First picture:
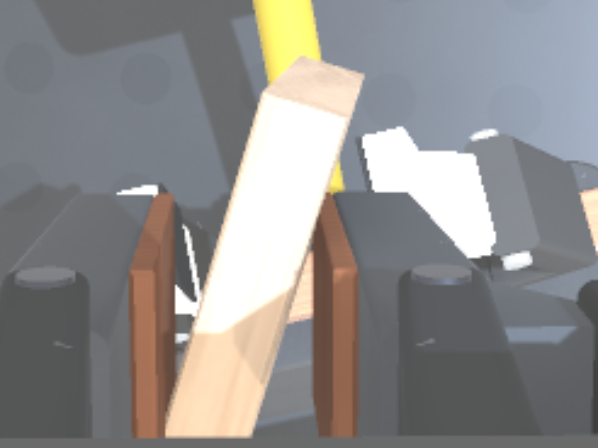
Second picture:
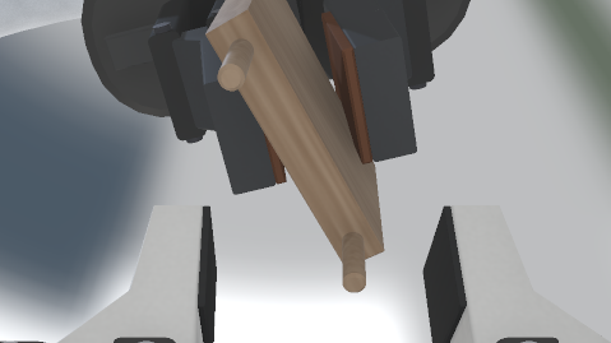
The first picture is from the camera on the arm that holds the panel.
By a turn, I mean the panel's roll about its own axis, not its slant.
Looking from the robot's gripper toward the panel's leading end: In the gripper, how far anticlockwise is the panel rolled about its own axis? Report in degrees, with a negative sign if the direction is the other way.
-17

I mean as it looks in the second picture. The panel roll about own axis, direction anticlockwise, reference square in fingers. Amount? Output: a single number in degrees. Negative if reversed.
17

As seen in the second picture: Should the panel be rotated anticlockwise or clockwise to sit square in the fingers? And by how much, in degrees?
17 deg clockwise

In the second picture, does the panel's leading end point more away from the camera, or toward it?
Toward

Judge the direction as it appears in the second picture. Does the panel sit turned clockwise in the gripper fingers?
No
